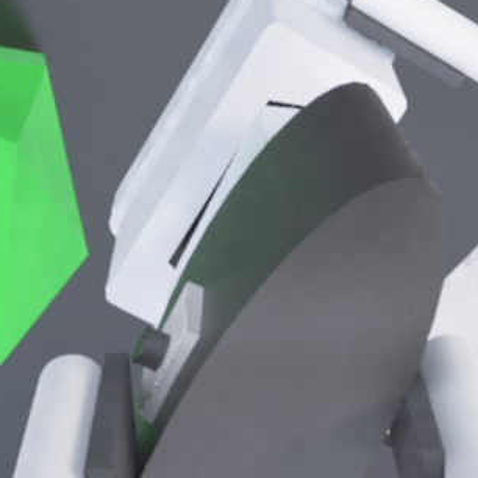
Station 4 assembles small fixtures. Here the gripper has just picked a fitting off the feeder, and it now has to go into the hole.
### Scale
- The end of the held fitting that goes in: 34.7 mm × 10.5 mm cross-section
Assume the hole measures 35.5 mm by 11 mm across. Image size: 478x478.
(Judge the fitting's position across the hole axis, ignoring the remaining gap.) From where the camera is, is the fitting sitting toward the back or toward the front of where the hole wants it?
front
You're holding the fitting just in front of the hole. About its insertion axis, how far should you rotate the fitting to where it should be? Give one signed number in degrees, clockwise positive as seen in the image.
+4°
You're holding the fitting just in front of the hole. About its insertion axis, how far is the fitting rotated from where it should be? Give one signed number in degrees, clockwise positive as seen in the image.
-4°
